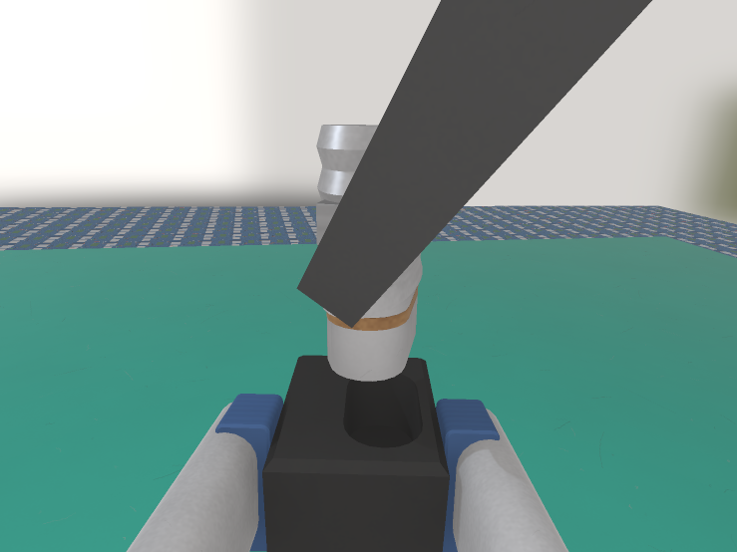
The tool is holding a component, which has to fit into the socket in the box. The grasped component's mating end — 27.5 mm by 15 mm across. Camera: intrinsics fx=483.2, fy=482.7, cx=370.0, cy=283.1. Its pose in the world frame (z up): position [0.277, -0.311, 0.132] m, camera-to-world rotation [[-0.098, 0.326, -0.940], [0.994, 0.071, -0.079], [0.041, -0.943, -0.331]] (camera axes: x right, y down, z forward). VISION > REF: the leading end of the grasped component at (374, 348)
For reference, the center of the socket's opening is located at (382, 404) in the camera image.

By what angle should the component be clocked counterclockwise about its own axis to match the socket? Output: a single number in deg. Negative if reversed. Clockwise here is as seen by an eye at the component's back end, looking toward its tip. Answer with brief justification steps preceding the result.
Across its tip, its midline runs from (340, 345) to (409, 352)
Matched to the socket, that would run from (339, 348) to (409, 349)
So it's rolled about 12° clockwise
Answer: +12

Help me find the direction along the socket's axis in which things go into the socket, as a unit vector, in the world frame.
[0.00, 0.02, -1.00]

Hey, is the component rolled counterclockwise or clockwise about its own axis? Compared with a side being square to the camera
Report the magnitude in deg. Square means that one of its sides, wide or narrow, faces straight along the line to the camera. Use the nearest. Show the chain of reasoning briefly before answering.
Across its tip, its midline runs from (340, 345) to (409, 352)
Square to the camera, that would run from (339, 348) to (409, 349)
So it's rolled about 11° clockwise
Answer: 11° clockwise

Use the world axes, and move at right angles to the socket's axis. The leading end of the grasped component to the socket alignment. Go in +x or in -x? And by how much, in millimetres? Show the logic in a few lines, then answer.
Move right ≈ 2.1 mm, along [-0.07, 1.00, 0.02]
Move away from the camera ≈ 0.1 mm, along [-1.00, -0.07, 0.00]
x: 2.1 × -0.07 + 0.1 × -1.0 = -0.2 mm
Answer: 0.2 mm -x

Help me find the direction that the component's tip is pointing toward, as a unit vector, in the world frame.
[0.01, 0.03, -1.00]

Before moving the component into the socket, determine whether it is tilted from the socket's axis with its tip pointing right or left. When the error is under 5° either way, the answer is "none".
none

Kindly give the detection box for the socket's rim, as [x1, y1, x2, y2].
[343, 370, 422, 447]

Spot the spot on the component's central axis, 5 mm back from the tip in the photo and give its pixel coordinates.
(374, 326)

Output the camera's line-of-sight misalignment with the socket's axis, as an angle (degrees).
57

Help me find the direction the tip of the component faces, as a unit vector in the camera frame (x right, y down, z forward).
[-0.01, 0.95, 0.32]

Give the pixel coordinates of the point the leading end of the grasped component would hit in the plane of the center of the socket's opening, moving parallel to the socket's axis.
(372, 403)
